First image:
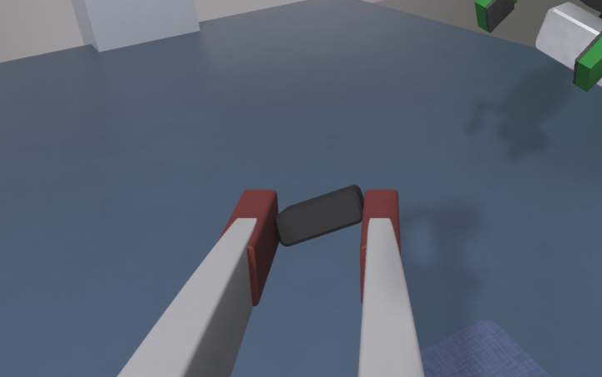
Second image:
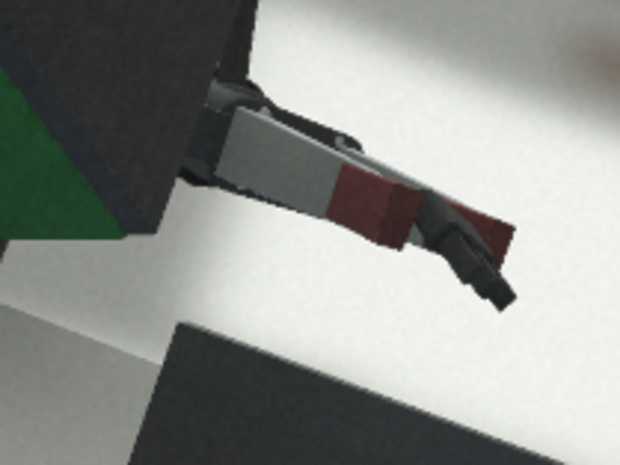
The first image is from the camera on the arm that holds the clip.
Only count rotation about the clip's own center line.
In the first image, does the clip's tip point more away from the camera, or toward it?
away
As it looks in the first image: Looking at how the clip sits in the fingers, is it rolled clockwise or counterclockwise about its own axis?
counterclockwise
